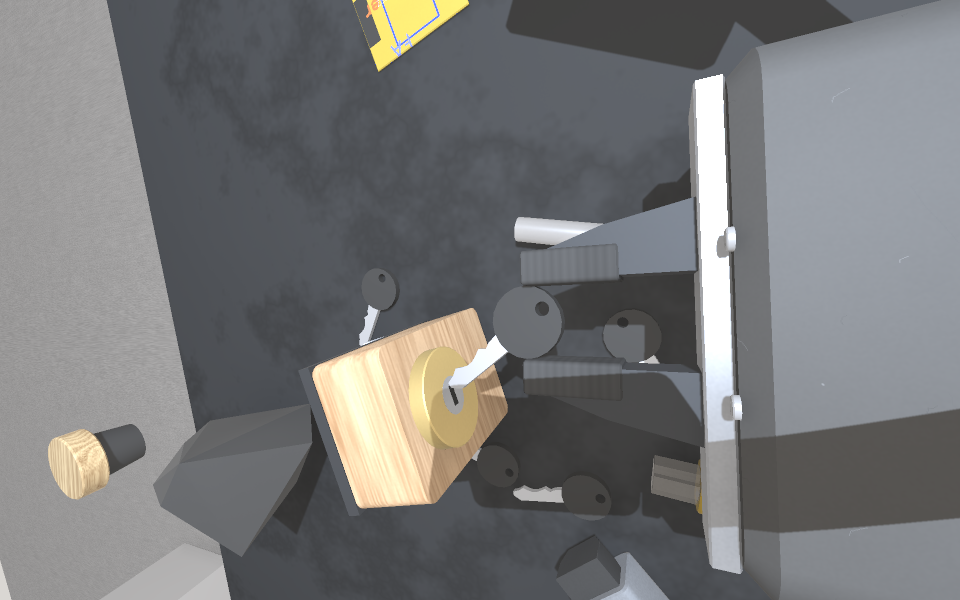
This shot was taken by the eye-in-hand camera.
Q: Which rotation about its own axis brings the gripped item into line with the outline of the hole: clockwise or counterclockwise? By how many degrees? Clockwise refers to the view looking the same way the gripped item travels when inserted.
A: Counterclockwise, 9 degrees

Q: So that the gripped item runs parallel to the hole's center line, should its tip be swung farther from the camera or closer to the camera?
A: Closer

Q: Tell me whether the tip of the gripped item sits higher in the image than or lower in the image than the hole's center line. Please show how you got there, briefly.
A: Tip at x=451, y=384, hole at x=453, y=394
Gap along the axis ≈ 1.9 mm
Pushed straight in, it lands at x=446, y=385
Its miss has a component of 10.1 px up in the image
Scale that way ≈ 3.26 px/mm
Offset = 10.1 / 3.26 = 3.1 mm
Answer: Higher

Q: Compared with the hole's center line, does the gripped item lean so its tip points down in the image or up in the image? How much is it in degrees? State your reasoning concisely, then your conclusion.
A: Tip at x=451, y=384
30 mm back along its center line: x=522, y=326
If it were straight, that would be at x=541, y=364
The difference has a component of 41.4 px up in the image
At about 3.61 px/mm, that's 41.4 / 3.61 = 11.5 mm
Its rear end leans asin(11.5 / 30) = 23° that way, so its tip points down in the image
Answer: Down, 23 degrees

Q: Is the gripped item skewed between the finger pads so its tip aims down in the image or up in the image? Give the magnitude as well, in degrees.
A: Down, 37 degrees

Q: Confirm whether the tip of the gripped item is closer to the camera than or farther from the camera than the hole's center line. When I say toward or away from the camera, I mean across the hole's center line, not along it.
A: Closer

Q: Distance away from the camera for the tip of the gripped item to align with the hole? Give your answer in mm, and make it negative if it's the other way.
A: 3.0
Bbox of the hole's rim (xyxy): [448, 383, 458, 406]
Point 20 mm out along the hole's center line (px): x=510, y=382
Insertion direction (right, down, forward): [-0.86, 0.28, 0.42]
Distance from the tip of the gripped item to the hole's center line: 4.3 mm
